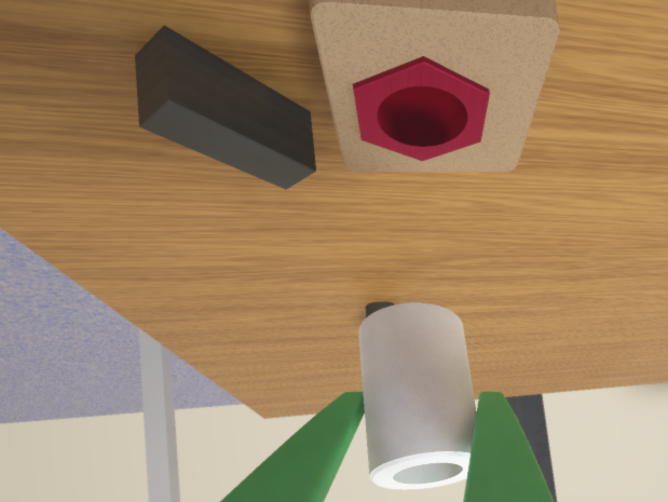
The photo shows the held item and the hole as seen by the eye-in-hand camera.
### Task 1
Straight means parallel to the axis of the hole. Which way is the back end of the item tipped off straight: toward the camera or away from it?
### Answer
The back end is tipped toward the camera.

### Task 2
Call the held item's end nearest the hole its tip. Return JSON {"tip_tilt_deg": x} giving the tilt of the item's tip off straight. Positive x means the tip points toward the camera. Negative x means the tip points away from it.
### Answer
{"tip_tilt_deg": -15}

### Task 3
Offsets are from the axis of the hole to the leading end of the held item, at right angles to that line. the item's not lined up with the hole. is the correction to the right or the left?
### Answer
to the right

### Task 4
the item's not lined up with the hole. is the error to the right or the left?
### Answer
to the left

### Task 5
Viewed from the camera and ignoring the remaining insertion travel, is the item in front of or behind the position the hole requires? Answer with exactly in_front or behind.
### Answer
in_front

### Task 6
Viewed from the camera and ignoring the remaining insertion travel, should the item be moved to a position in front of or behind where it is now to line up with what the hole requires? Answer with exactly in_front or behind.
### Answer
behind

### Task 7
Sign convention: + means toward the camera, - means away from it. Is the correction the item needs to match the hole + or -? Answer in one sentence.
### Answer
The correction is -.
